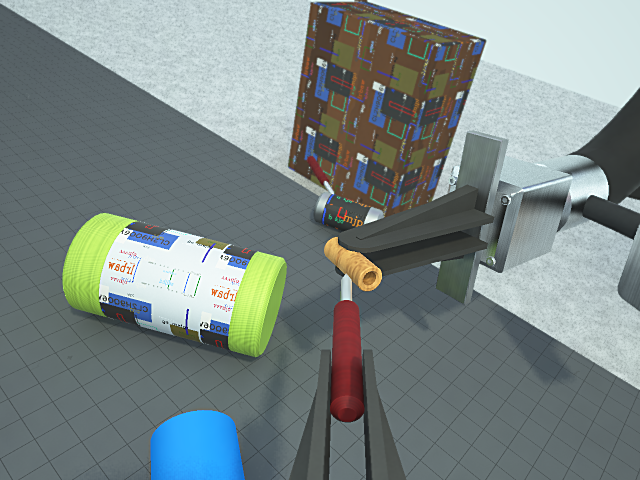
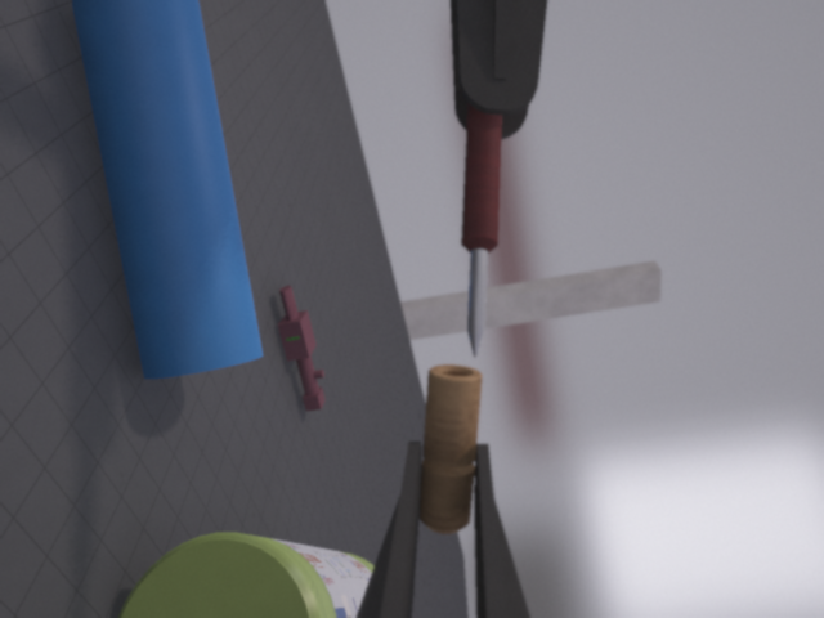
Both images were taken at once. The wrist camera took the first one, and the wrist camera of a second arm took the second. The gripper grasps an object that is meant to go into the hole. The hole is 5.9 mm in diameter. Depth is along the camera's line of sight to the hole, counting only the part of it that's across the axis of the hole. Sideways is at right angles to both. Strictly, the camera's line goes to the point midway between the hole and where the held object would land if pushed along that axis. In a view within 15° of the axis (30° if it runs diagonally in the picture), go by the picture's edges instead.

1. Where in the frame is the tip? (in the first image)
(346, 274)
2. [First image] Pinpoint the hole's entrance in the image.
(370, 279)
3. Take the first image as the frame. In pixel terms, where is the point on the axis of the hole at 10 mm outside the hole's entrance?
(383, 291)
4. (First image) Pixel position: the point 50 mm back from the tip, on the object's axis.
(346, 354)
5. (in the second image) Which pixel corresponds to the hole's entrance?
(455, 371)
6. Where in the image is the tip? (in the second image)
(475, 357)
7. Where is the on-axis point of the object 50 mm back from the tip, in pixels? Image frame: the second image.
(483, 152)
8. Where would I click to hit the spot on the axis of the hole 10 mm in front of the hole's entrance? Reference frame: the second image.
(459, 322)
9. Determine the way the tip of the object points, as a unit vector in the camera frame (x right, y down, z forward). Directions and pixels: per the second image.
[-0.06, 0.96, -0.27]
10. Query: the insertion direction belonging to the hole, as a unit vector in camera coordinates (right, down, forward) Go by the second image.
[-0.06, 0.98, 0.19]
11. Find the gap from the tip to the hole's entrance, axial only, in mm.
0.3 mm
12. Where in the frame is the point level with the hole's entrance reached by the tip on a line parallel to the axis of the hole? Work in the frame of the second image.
(475, 358)
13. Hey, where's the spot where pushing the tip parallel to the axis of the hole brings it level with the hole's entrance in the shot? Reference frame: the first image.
(345, 273)
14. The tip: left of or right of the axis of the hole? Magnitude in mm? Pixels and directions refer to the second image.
Right, 3.9 mm
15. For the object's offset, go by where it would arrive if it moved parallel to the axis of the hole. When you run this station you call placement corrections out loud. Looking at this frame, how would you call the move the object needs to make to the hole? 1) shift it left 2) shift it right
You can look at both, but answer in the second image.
1
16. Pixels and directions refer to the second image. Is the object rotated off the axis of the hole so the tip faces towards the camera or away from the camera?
Towards
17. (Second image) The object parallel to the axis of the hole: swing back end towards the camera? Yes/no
Yes
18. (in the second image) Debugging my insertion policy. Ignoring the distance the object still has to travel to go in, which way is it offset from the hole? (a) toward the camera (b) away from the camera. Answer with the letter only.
b
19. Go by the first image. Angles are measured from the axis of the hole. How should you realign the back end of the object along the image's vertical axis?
Tilt it up
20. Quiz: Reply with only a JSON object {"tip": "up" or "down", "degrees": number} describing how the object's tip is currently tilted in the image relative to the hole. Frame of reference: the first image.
{"tip": "up", "degrees": 19.1}
